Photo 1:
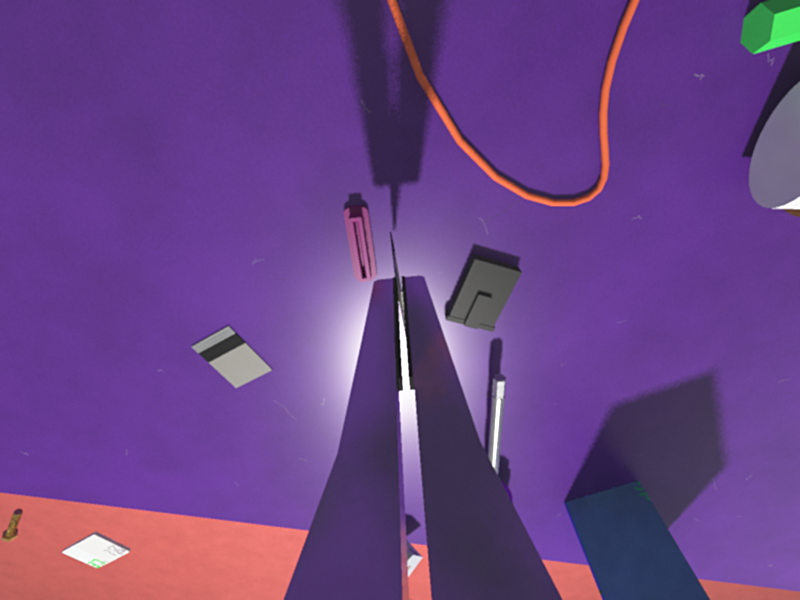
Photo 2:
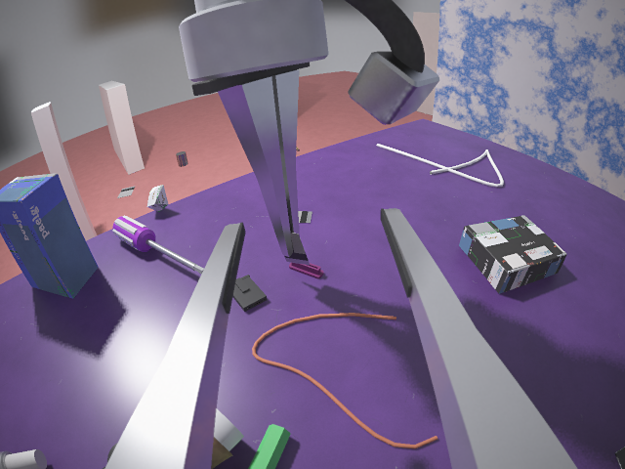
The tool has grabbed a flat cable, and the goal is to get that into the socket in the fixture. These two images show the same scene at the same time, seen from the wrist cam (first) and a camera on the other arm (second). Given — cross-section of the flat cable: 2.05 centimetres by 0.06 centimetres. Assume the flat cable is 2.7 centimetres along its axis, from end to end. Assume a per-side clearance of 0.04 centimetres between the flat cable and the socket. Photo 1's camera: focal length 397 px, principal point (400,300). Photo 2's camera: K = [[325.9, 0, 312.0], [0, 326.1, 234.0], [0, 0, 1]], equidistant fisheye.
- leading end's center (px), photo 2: (297,263)
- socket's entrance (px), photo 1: (360,251)
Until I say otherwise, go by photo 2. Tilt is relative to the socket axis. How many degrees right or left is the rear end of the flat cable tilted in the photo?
14° left.
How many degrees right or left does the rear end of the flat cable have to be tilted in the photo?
14° right.
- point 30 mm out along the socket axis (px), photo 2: (303,231)
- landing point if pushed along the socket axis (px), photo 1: (393,245)
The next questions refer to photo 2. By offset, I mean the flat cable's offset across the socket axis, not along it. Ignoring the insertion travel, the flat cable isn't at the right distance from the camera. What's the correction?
Move it farther from the camera.
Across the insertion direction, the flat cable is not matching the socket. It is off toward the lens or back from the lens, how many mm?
Toward the lens, 10.2 mm.
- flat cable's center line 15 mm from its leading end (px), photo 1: (398,288)
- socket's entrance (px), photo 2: (305,263)
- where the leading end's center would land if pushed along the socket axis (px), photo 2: (298,273)
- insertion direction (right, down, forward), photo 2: [0.03, 0.81, 0.59]
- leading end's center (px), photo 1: (393,257)
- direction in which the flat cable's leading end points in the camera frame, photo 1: [-0.12, -0.69, 0.71]
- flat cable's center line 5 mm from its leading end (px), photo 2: (295,257)
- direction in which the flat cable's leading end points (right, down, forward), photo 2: [0.27, 0.81, 0.52]
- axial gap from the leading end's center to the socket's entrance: 9.9 mm
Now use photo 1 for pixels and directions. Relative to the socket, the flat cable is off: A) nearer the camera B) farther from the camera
A
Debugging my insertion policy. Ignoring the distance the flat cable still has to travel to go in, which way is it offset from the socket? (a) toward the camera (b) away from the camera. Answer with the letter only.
a
